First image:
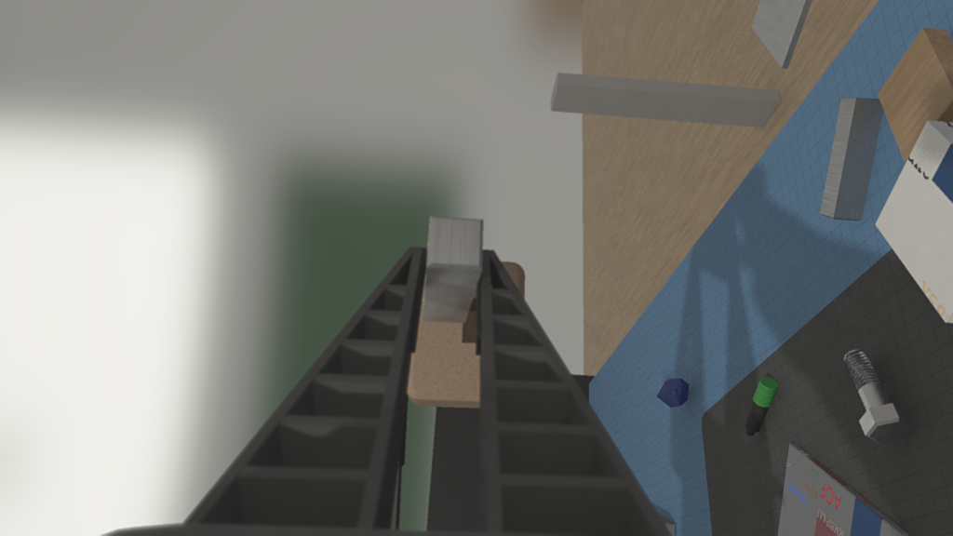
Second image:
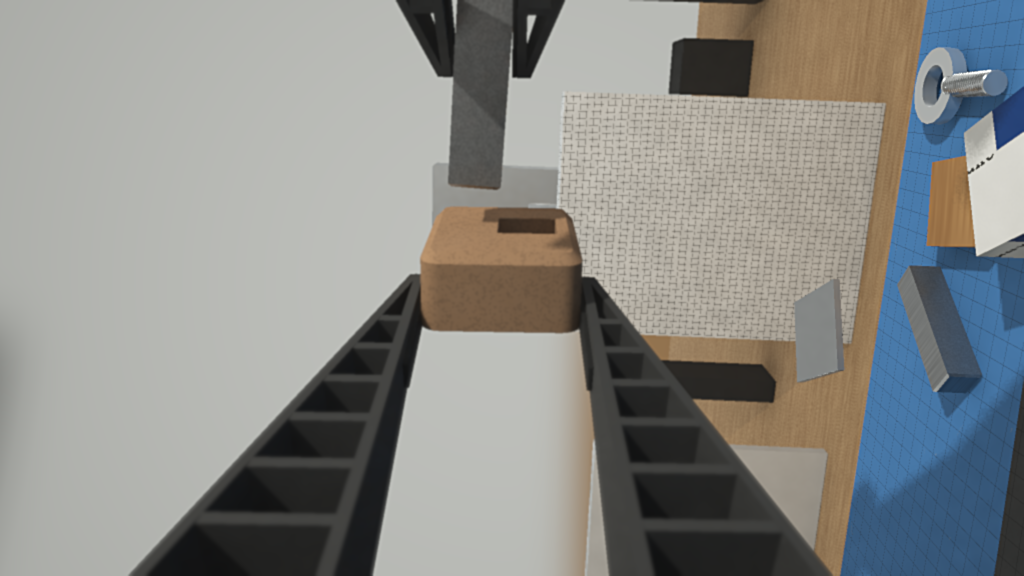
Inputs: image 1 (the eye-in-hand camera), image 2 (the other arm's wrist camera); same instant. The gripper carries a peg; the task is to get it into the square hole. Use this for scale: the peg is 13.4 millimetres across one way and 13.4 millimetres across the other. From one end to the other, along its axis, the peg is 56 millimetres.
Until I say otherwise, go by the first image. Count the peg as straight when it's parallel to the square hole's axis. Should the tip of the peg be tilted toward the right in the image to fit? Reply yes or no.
yes
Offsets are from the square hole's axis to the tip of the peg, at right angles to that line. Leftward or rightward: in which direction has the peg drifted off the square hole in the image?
Leftward
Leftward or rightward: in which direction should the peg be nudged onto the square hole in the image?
Rightward
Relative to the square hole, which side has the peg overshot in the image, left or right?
Left
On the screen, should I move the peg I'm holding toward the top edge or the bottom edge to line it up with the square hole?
bottom
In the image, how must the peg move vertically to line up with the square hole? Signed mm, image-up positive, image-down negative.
-3.3 mm
